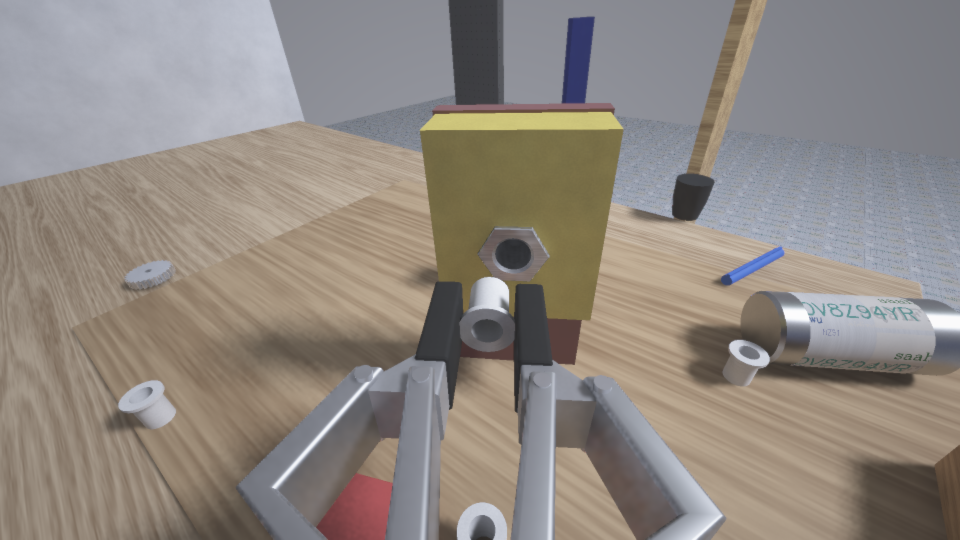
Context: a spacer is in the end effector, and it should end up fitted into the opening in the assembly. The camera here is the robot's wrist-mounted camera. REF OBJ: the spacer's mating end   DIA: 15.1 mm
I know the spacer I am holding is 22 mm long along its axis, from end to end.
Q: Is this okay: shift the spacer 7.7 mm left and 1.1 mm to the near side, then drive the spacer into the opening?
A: No. That move goes the wrong way. Swing the spacer's rear end 3.3 deg left, pivoting on its leading end. Shift the spacer 7.7 mm right and 1.1 mm to the near side. Then push it straight in.
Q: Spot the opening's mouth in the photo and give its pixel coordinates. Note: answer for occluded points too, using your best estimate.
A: x=512, y=256
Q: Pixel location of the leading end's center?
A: x=489, y=292
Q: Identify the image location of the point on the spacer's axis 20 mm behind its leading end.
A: x=487, y=327
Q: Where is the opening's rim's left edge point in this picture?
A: x=494, y=254
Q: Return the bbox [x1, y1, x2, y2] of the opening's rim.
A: [495, 240, 531, 271]
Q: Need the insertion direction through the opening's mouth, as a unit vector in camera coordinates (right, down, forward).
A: [0.12, -0.56, 0.82]
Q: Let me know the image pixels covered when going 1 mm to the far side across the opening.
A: 1.8
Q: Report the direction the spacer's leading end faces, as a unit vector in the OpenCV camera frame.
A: [0.06, -0.54, 0.84]
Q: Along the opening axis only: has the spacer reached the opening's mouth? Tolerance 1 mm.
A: no
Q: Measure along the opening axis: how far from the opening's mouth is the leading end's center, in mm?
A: 26.5 mm
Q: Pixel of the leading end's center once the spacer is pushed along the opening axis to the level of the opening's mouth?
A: x=495, y=256
